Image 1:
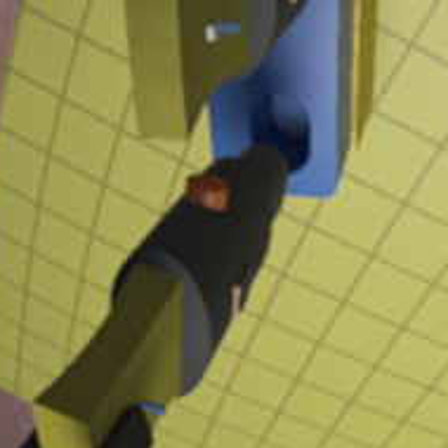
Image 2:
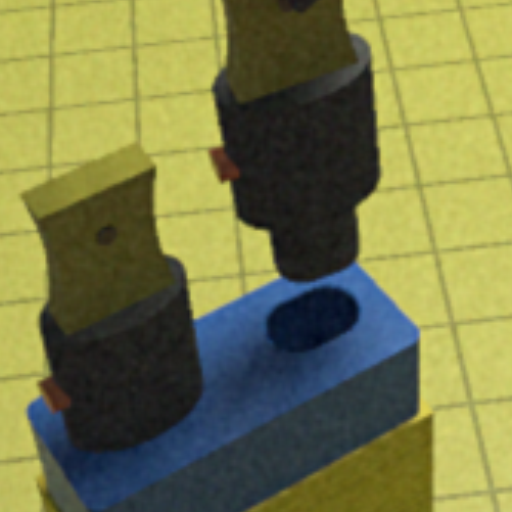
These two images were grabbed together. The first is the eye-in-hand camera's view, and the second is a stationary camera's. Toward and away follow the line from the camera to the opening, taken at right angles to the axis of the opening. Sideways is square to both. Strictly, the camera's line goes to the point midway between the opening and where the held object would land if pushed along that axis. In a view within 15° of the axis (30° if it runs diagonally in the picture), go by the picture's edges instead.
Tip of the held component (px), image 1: (261, 180)
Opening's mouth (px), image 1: (279, 135)
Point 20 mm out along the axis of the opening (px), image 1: (263, 165)
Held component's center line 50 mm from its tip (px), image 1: (196, 272)
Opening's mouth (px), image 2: (312, 317)
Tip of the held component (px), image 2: (317, 256)
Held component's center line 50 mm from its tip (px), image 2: (300, 132)
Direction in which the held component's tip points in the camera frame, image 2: [0.09, 0.66, 0.74]
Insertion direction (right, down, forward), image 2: [0.06, 0.73, 0.68]
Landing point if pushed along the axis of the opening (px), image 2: (321, 312)
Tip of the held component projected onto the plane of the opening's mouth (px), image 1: (280, 144)

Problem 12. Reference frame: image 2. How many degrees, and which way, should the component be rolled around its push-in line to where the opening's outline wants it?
11° counterclockwise.

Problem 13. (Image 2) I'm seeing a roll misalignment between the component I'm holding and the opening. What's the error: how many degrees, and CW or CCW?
11° CW

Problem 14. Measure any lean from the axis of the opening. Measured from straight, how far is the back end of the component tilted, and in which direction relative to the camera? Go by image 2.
5°, toward the camera

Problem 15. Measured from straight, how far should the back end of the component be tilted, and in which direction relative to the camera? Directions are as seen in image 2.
5°, away from the camera

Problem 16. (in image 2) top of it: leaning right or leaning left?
left

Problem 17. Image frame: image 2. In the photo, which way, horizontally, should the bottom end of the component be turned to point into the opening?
Left

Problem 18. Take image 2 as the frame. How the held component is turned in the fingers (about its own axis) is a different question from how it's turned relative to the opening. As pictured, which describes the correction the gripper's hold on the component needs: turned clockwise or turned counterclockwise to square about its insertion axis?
It needs to be turned counterclockwise.

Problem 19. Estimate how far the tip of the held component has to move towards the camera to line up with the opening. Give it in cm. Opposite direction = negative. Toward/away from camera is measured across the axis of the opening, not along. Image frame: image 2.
0.16

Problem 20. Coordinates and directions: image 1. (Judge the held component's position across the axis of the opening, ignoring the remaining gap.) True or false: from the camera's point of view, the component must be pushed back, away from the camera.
False

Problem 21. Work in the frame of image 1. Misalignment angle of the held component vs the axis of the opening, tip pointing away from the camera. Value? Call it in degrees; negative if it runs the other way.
2

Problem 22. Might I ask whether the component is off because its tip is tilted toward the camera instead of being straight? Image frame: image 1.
No
